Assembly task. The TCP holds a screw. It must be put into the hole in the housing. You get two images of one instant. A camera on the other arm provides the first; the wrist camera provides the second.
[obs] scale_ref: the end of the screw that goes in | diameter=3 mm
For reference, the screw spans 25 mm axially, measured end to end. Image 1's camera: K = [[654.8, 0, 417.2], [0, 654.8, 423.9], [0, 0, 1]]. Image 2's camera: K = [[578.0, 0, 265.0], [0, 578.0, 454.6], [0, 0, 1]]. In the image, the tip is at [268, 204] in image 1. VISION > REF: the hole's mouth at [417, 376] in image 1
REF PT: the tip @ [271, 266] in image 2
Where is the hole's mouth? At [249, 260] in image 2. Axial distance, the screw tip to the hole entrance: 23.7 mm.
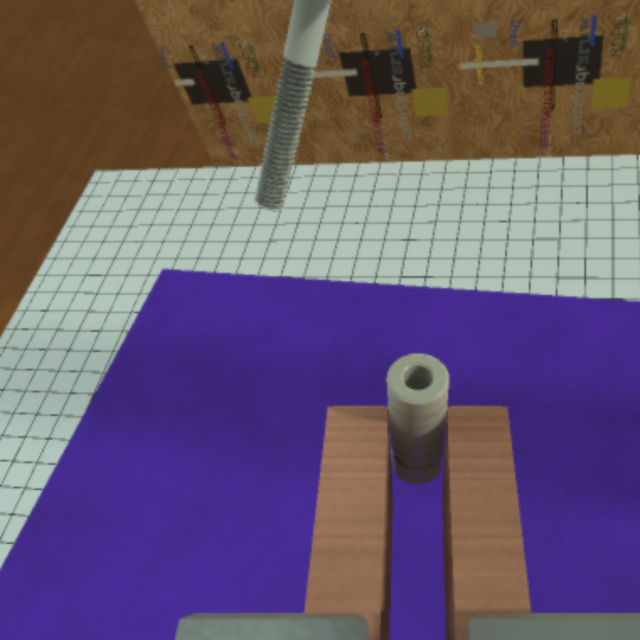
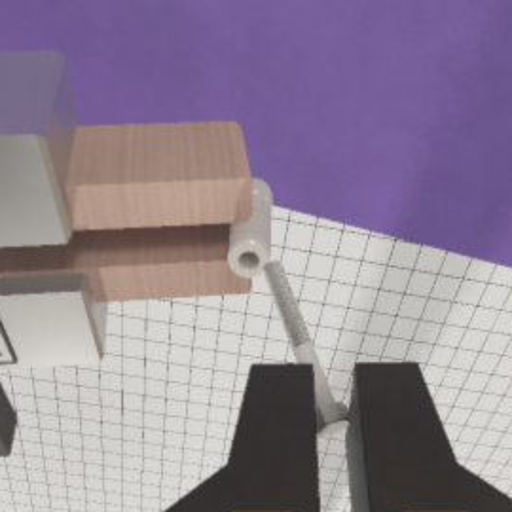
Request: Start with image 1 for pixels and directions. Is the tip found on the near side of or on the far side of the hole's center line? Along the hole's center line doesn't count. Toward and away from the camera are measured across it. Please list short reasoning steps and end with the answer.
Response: Image 1: tip at [268, 204], hole at [417, 376]
Image 2: tip at [271, 266], hole at [249, 260]
Let g be the gap along the axis, d the offset away from image 1's camera, and s the offset to the right in image 1
s ≈ -14.3 mm
In image 1 it looks 17.1 mm out along the axis: 0.58 g + 0.8 d + 0.12 s = 17.1
In image 2 it looks 3.2 mm across the axis (right is positive): 0.98 d + 0.2 s = 3.2
Solving: g = 23.9 mm, d = 6.2 mm
Answer: far side
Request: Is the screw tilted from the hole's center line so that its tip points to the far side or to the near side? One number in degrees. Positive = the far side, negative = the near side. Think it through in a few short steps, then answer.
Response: If it were straight, the screw would be seen about 51° from end-on
It's seen about 68° from end-on
Its rear end leans 68 - 51 = 17° to the far side, so its tip points to the near side
Answer: -17
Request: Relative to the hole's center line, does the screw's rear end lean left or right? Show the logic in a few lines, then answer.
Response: Tip at [268, 204]
10 mm back along its center line: [290, 102]
If it were straight, that would be at [247, 112]
The difference has a component of 42.2 px right
At about 11.3 px/mm, that's 42.2 / 11.3 = 3.7 mm
Its rear end leans asin(3.7 / 10) = 22° that way, so its tip points left
Answer: right
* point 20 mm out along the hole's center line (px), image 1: [418, 261]
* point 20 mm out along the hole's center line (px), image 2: [244, 331]
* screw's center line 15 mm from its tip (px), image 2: [306, 358]
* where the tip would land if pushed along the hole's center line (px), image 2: [273, 181]
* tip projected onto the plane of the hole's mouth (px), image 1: [303, 351]
